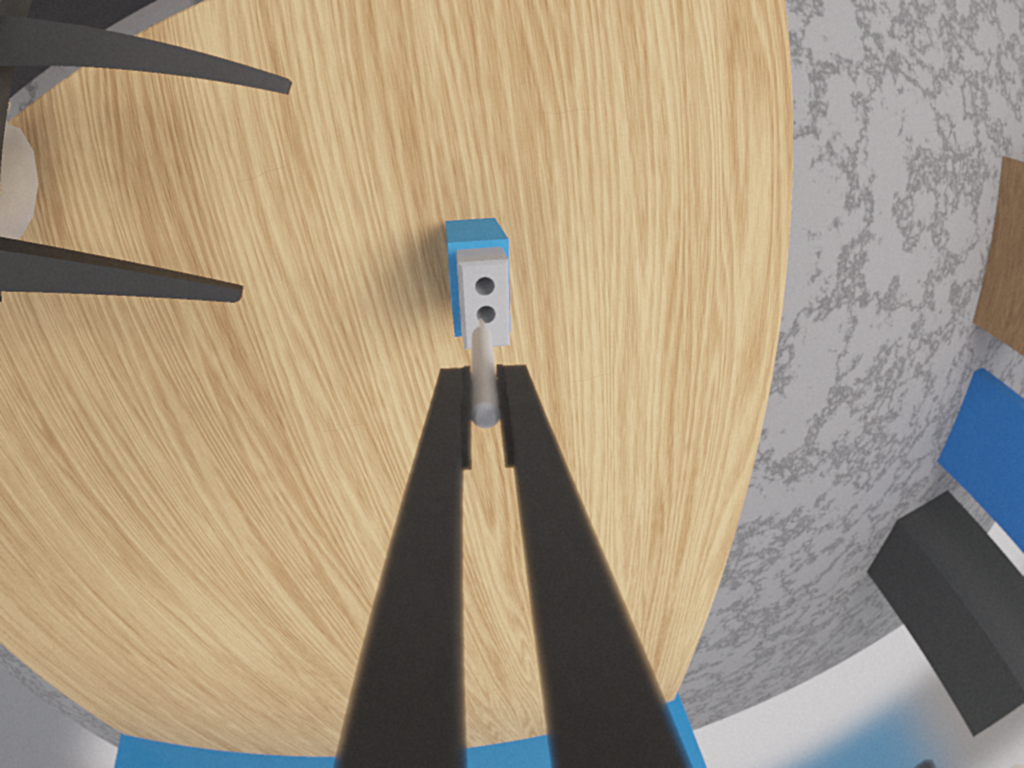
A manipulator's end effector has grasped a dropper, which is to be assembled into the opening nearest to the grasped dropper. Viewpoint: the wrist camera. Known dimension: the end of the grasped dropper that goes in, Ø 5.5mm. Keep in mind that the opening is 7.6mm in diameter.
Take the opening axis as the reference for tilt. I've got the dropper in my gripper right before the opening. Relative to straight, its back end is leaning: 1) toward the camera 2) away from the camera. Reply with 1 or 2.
1
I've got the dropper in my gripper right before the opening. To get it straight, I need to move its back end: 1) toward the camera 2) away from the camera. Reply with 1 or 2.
2
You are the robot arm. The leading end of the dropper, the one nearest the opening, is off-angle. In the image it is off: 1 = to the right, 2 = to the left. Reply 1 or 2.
1
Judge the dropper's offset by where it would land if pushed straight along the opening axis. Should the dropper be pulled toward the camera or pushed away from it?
pushed
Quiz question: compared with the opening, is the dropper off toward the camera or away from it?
Toward it
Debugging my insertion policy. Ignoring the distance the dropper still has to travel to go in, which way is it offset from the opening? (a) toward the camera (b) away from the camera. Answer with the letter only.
a
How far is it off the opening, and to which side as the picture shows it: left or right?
2.4 mm to the left
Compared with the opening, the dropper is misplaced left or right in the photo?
Left
